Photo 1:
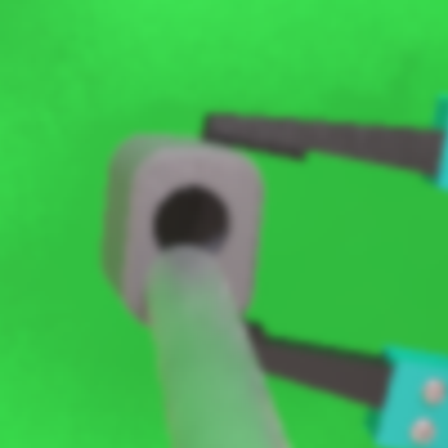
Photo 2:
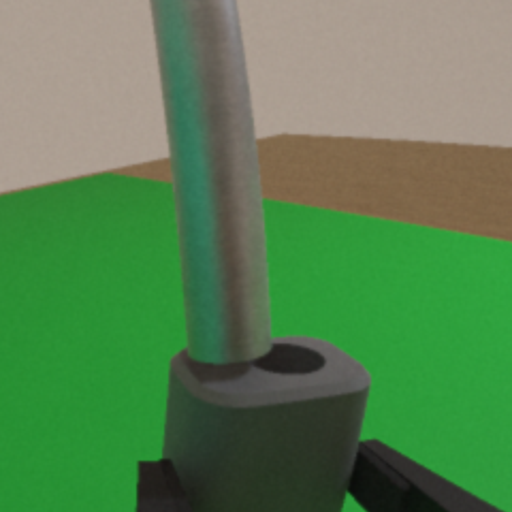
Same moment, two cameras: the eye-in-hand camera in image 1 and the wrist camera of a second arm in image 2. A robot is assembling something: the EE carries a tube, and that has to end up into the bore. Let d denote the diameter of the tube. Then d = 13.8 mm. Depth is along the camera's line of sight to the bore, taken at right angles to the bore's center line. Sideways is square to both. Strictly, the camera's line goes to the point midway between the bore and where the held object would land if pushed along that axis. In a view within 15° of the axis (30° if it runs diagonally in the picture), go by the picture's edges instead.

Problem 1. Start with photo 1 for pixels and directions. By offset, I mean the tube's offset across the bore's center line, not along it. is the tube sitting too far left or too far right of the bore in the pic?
too far left

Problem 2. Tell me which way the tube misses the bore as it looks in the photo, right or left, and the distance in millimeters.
Left, 1 millimeter

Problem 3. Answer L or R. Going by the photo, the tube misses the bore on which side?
L

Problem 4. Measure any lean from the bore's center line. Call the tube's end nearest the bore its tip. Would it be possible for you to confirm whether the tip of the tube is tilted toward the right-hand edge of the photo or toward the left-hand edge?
It is tilted toward the right-hand edge.

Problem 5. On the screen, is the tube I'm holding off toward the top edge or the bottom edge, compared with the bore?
bottom

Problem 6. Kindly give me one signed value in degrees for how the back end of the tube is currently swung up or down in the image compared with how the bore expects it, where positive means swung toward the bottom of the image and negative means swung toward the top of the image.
+6.3°

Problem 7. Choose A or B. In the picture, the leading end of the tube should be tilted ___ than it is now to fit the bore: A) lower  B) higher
A
